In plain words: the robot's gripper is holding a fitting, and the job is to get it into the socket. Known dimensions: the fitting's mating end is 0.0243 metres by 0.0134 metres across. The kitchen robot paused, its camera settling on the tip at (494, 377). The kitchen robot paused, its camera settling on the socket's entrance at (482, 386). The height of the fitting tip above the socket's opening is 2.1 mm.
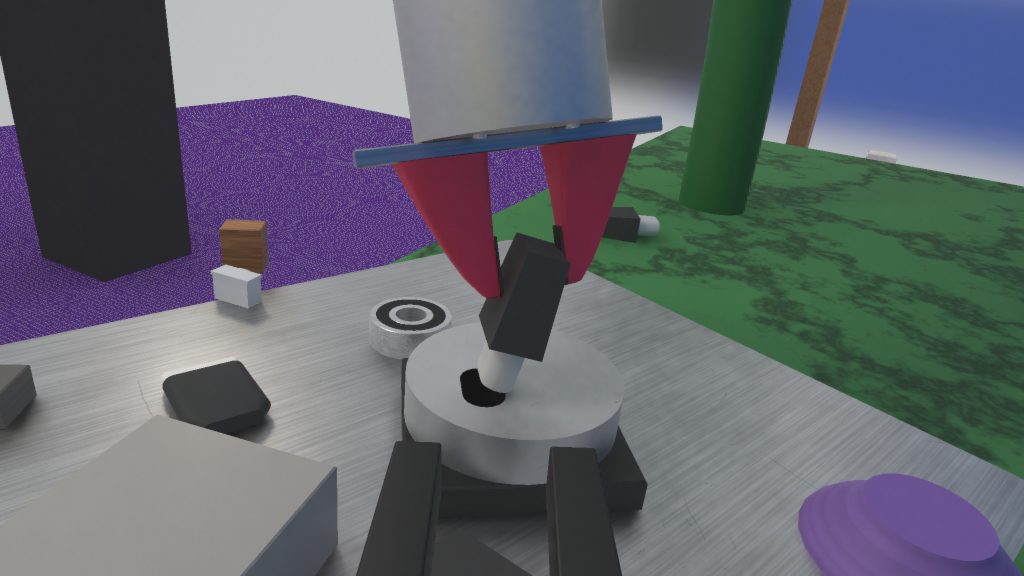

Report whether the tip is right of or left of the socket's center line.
Right
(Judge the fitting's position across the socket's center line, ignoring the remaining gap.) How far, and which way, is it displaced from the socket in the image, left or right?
4.2 mm right
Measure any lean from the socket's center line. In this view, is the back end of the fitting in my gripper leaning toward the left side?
No
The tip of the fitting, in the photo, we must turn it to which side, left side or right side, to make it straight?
right
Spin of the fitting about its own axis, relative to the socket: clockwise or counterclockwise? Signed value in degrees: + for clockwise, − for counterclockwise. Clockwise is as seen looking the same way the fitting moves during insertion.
0
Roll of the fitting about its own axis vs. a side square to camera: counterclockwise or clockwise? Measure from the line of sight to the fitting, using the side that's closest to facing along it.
Counterclockwise
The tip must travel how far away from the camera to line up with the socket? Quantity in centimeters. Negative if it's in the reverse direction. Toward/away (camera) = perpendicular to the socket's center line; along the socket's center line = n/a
-0.42
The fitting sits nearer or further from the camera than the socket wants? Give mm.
Further, 4.2 mm.
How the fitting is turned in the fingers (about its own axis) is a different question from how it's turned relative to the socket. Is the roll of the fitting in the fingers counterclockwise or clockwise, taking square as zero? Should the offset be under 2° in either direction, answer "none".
Clockwise
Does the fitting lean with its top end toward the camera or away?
away
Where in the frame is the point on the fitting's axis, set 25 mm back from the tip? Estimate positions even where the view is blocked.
(514, 321)
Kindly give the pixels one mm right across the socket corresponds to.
2.6
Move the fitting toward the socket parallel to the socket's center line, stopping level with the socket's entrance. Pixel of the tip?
(493, 382)
